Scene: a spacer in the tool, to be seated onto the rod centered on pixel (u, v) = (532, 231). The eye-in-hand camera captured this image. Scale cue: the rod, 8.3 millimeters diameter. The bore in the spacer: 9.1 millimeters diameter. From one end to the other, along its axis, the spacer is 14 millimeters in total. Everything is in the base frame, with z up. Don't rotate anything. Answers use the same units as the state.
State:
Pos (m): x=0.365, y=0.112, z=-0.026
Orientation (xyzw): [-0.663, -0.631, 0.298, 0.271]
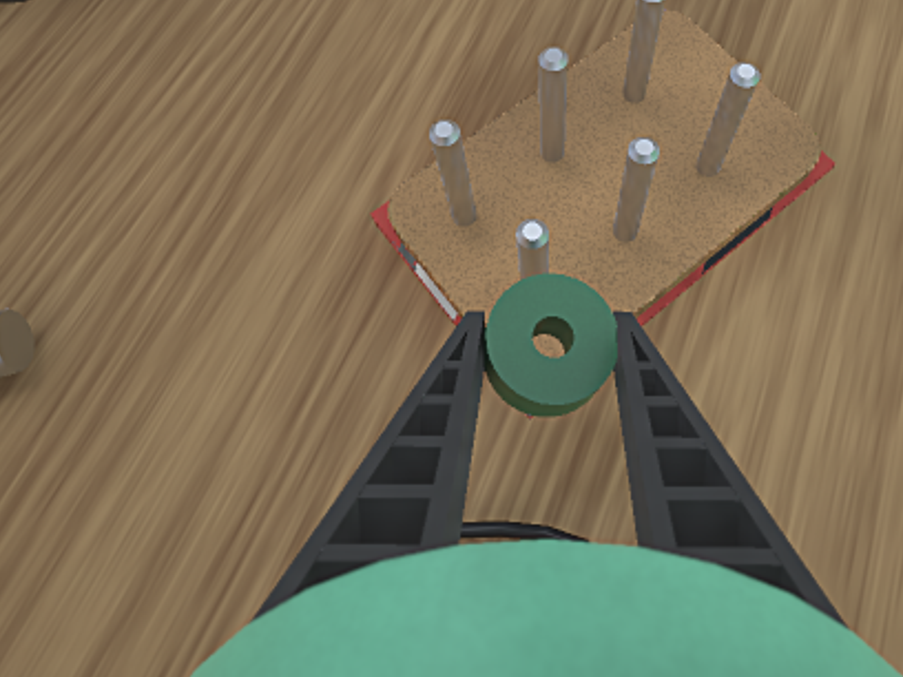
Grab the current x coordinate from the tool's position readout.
0.365 m

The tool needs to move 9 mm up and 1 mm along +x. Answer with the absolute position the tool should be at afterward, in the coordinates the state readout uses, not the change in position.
x=0.366, y=0.112, z=-0.017
